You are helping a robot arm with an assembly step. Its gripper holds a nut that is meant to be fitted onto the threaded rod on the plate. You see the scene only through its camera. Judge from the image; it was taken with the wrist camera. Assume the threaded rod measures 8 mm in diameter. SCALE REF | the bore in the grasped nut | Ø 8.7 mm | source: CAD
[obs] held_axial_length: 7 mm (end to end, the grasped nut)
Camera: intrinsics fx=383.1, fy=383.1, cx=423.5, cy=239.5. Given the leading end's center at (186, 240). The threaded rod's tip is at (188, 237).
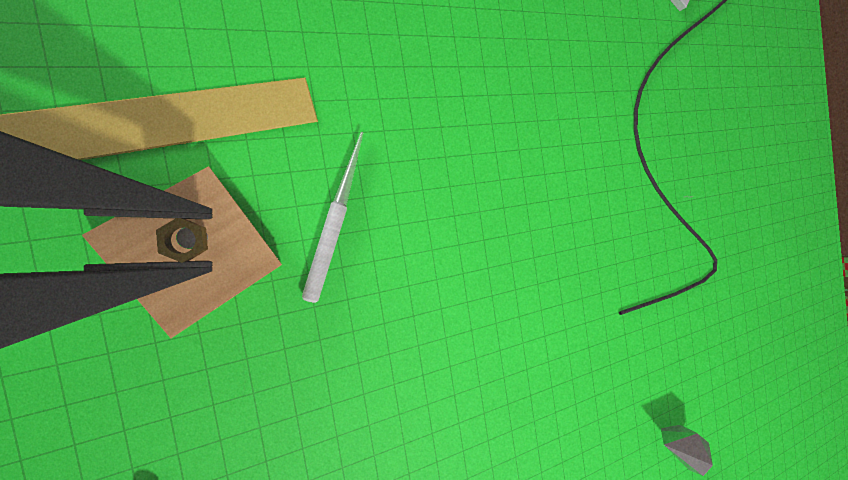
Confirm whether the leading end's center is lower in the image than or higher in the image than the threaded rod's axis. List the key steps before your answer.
Leading end at (186, 240), threaded rod at (188, 237)
Gap along the axis ≈ 4.0 mm
Pushed straight on, it lands at (188, 240)
Its miss has a component of 2.4 px down in the image
Scale that way ≈ 2.87 px/mm
Offset = 2.4 / 2.87 = 0.8 mm
Answer: lower
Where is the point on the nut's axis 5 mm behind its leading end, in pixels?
(181, 240)
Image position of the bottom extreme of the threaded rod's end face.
(188, 248)
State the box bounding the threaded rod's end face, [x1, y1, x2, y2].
[175, 226, 201, 248]
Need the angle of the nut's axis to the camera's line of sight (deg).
14 degrees
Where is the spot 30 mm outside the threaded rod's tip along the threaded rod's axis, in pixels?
(166, 237)
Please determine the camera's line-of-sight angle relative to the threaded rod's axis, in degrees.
10 degrees
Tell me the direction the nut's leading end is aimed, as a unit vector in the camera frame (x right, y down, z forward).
[-0.31, 0.00, 0.95]
